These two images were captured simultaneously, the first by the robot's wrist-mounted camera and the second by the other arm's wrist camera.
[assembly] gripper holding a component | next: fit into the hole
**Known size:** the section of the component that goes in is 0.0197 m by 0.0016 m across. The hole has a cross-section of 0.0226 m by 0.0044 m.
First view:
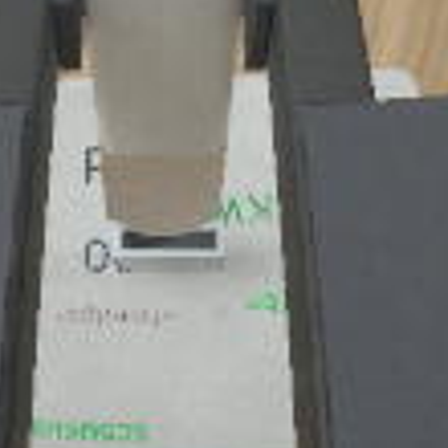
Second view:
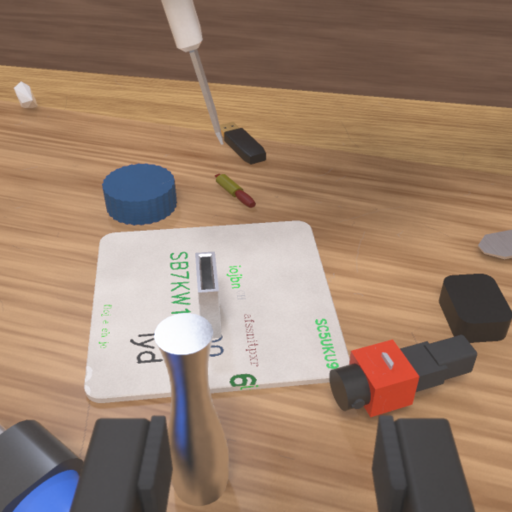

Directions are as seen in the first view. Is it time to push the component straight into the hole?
Not yet. Swing the component's top 3 degrees left and 14 degrees down in the image, pivoting on its tip. Move the component 2.0 mm left and 9.1 mm up in the image. Then push it straight in.
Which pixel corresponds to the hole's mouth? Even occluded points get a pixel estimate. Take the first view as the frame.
[168, 240]
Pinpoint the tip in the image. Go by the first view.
[162, 233]
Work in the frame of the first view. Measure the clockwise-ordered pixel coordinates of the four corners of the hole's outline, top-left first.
[122, 231], [214, 230], [215, 247], [122, 248]
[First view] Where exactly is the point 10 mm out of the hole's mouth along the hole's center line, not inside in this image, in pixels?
[166, 233]
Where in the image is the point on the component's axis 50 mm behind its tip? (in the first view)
[162, 90]
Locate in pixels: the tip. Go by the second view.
[221, 140]
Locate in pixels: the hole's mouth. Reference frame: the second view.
[206, 271]
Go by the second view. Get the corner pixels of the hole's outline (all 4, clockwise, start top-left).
[200, 255], [210, 254], [213, 287], [202, 288]
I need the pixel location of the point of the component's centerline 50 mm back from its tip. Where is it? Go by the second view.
[177, 1]
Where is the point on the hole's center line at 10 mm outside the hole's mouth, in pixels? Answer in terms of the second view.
[205, 252]
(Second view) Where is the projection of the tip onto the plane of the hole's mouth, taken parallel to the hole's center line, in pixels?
[227, 266]
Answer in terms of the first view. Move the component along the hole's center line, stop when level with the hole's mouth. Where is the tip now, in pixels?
[177, 275]
